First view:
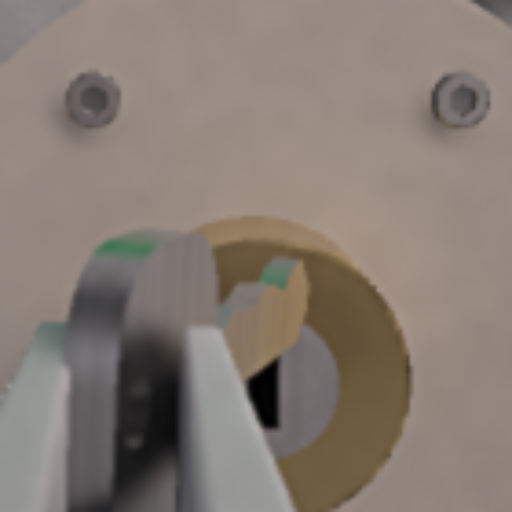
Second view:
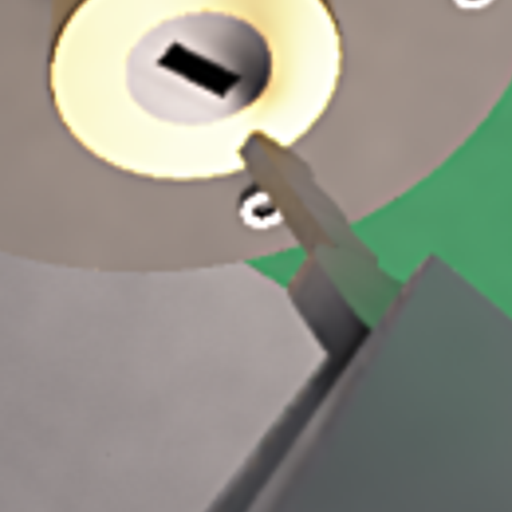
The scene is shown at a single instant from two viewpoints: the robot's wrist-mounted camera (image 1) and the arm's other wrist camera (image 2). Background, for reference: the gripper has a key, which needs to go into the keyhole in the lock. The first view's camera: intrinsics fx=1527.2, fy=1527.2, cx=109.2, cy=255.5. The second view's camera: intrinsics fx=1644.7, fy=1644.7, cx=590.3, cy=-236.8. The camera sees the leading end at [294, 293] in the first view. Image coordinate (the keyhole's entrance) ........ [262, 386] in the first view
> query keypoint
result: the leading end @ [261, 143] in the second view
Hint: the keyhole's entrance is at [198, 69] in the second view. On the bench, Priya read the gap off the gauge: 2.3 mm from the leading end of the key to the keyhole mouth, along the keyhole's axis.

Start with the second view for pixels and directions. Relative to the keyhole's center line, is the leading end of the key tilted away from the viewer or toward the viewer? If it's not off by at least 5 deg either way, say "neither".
Away
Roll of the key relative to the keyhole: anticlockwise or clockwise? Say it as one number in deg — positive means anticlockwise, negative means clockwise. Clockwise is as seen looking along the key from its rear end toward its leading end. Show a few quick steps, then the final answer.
Across its leading end, its midline runs from [253, 154] to [268, 133]
Matched to the keyhole, that would run from [254, 154] to [267, 133]
So it's rolled about 2° clockwise
So: -2
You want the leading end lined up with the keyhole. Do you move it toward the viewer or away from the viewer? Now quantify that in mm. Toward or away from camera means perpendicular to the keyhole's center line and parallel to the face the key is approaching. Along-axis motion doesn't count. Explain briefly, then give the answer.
The second view: leading end at [261, 143], keyhole at [198, 69]
The first view: leading end at [294, 293], keyhole at [262, 386]
Let g be the gap along the axis, d the offset away from the second view's camera, and s the offset to the right in the second view
s ≈ 4.6 mm
In the second view it looks 7.1 mm out along the axis: 0.62 g + 0.78 d - 0.02 s = 7.1
In the first view it looks 4.7 mm across the axis (right is positive): 0.91 d - 0.42 s = 4.7
Solving: g = 2.4 mm, d = 7.3 mm
So: Toward, 7.3 mm
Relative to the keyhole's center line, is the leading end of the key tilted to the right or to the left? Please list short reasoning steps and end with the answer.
Leading end at [261, 143]
20 mm back along its center line: [340, 248]
If it were straight, that would be at [282, 315]
The difference has a component of 63.6 px to the right
At about 13.14 px/mm, that's 63.6 / 13.14 = 4.8 mm
Its rear end leans asin(4.8 / 20) = 14° that way, so its leading end points to the left
So: Left
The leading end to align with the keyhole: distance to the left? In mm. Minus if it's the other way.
4.6
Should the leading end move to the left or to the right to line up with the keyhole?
Left
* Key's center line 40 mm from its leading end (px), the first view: [119, 405]
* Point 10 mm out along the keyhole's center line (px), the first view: [272, 418]
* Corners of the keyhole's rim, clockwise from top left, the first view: [246, 344], [280, 344], [278, 429], [245, 428]
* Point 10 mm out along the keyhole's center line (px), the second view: [205, 147]
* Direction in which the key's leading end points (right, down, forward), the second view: [-0.48, -0.21, 0.85]
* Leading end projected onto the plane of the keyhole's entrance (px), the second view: [258, 126]
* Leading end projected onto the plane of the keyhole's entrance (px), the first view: [292, 288]
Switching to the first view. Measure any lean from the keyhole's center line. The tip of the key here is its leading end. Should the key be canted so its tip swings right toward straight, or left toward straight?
Left
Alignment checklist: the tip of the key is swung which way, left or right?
right
